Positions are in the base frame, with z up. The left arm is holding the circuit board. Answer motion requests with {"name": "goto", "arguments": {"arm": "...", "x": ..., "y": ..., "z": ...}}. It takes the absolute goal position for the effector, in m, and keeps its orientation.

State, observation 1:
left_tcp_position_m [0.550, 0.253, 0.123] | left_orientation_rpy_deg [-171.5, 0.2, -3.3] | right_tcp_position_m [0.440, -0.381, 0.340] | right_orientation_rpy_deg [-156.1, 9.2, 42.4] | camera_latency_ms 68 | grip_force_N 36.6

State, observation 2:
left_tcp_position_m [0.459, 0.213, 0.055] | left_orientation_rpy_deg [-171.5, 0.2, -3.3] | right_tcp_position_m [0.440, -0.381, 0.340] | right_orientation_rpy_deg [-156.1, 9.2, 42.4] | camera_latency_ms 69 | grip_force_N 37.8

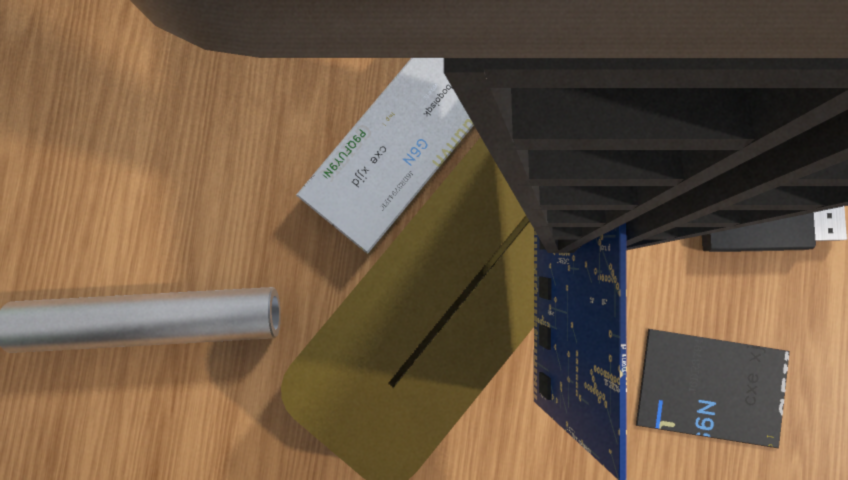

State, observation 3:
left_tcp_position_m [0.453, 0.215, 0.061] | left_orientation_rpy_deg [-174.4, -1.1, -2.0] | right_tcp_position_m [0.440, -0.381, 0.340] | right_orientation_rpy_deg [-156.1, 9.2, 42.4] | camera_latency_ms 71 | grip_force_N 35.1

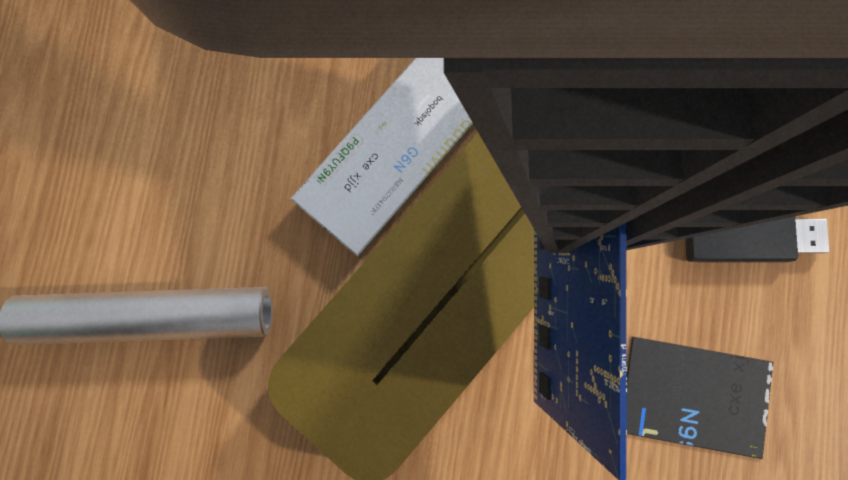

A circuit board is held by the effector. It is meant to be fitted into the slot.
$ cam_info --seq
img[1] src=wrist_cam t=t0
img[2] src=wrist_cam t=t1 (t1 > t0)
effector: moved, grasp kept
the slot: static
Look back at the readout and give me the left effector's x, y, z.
[0.453, 0.215, 0.061]
